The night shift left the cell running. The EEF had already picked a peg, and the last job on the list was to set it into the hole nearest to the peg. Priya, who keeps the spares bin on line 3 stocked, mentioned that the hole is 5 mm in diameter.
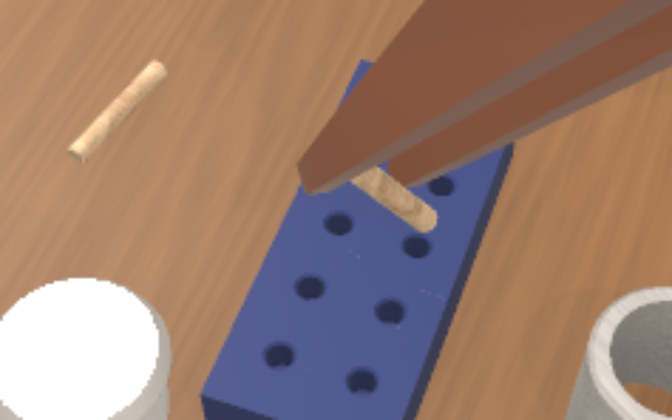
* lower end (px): (426, 220)
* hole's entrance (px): (417, 245)
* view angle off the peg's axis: 33.7°
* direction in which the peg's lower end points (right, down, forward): [0.53, 0.23, 0.82]
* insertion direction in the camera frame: [0.03, 0.50, 0.87]
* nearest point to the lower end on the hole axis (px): (420, 211)
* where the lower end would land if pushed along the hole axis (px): (423, 254)

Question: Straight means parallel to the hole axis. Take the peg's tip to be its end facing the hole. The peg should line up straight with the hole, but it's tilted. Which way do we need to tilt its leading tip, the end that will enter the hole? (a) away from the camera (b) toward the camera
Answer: b

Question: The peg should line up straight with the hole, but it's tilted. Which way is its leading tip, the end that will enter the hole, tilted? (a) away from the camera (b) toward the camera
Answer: a

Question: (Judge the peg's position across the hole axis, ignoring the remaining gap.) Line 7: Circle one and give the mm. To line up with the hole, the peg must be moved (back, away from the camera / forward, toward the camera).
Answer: Back, away from the camera, 1.9 mm

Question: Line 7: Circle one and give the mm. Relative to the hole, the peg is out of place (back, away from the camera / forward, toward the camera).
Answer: Forward, toward the camera, 1.9 mm
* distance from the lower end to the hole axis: 2.3 mm
